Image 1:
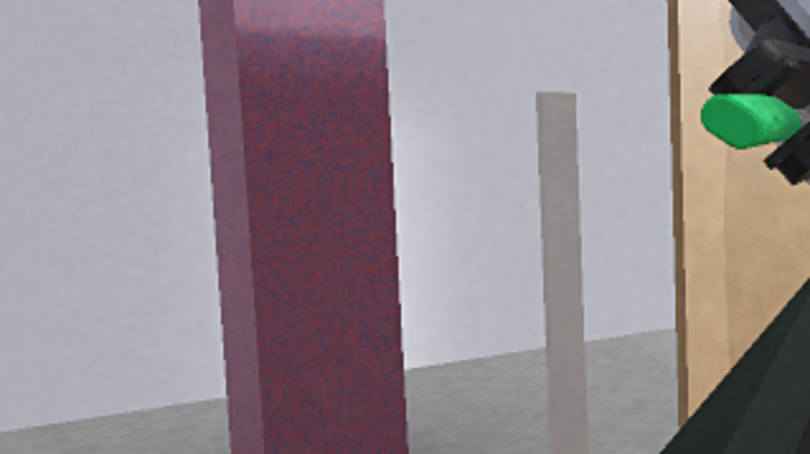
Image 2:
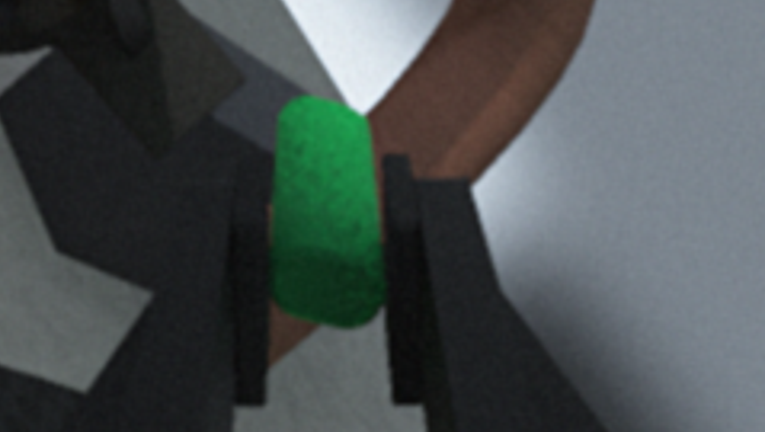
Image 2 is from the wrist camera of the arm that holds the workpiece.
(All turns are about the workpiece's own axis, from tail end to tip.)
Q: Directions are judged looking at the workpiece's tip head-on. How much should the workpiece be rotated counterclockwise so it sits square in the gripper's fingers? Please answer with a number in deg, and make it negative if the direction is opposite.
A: -17
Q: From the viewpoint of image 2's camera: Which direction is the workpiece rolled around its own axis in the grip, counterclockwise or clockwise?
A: clockwise
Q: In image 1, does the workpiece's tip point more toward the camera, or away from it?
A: toward
